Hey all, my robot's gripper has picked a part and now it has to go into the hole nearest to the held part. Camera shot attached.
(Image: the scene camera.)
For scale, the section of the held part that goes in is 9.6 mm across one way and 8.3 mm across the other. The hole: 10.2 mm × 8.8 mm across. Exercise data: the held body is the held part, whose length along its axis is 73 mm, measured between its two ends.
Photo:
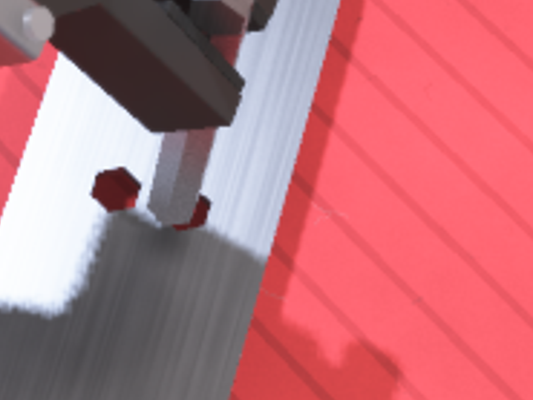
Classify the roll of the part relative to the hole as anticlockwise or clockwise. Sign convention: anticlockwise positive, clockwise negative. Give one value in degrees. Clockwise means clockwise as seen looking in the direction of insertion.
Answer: -3
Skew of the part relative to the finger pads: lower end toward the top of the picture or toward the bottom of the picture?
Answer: Down
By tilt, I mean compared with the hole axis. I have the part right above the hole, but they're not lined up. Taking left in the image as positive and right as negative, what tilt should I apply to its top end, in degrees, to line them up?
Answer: 3°
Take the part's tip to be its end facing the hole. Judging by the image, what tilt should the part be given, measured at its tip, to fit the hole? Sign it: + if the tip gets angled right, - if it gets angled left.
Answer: 3°
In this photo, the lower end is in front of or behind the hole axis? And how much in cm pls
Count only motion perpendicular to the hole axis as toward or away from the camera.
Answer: In front, 0.3 cm
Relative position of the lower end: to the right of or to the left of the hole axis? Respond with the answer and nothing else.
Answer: Left
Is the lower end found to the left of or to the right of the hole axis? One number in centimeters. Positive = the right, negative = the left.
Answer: -0.3
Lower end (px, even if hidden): (171, 205)
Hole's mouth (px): (185, 207)
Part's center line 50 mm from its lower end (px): (209, 59)
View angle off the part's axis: 29°
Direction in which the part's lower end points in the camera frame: [-0.04, 0.42, 0.90]
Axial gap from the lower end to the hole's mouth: 0.6 cm
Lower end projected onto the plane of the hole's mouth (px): (169, 221)
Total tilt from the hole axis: 3°
